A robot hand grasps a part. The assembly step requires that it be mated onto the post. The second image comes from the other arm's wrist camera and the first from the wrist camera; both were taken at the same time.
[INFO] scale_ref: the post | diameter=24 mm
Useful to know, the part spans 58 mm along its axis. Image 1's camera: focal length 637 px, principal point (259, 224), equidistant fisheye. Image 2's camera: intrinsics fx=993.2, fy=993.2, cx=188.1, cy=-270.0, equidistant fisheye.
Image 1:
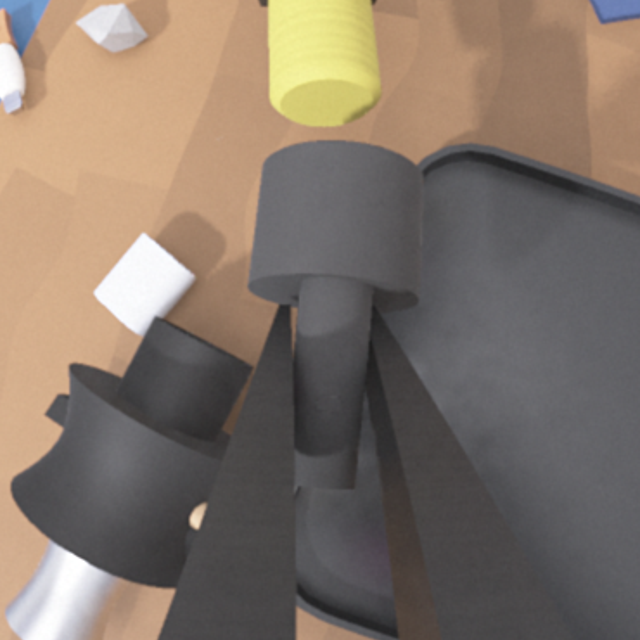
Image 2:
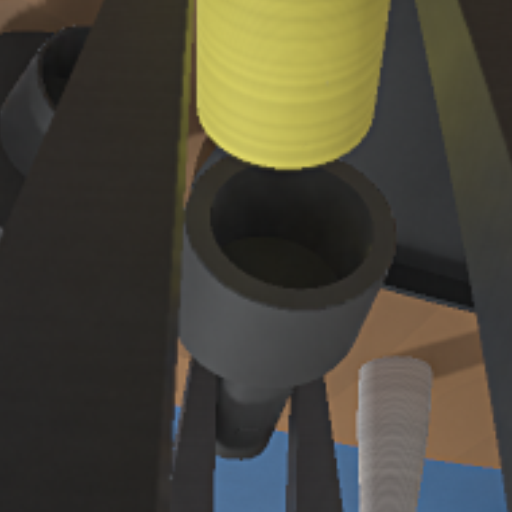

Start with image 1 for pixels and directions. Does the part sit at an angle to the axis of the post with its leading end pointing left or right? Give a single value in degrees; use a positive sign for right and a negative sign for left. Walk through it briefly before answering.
Leading end at (342, 175)
50 mm back along its center line: (319, 438)
If it were straight, that would be at (353, 439)
The difference has a component of 34.1 px left
At about 5.7 px/mm, that's 34.1 / 5.7 = 6.0 mm
Its tail end leans asin(6.0 / 50) = 7° that way, so its leading end points right
=> 7
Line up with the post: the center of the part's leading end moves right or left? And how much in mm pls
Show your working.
Leading end at (342, 175), post at (326, 104)
Gap along the axis ≈ 18.9 mm
Pushed straight on, it lands at (337, 93)
Its miss has a component of 11.3 px right
Scale that way ≈ 4.74 px/mm
Offset = 11.3 / 4.74 = 2.4 mm
=> left, 2.4 mm
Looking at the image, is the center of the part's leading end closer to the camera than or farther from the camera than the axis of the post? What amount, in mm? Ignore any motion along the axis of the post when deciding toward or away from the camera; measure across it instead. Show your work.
Image 1: leading end at (342, 175), post at (326, 104)
Image 2: leading end at (292, 222), post at (284, 113)
Let g be the gap along the axis, d the offset away from image 1's camera, and s the offset to the right in image 1
s ≈ 2.4 mm
In image 1 it looks 14.1 mm out along the axis: 0.86 g + 0.51 d - 0.01 s = 14.1
In image 2 it looks 16.3 mm out along the axis: 0.7 g - 0.71 d - 0.01 s = 16.3
Solving: g = 19.0 mm, d = -4.3 mm
=> closer, 4.3 mm
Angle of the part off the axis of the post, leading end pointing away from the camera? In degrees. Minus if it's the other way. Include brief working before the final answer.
If it were straight, the part would be seen about 66° from end-on
It's seen about 67° from end-on
Its tail end leans 67 - 66 = 1° farther from the camera, so its leading end points closer to the camera
=> -1
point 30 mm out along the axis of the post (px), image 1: (333, 237)
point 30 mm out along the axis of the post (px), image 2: (273, 243)
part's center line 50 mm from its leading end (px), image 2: (241, 377)
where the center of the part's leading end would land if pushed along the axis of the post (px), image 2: (301, 136)
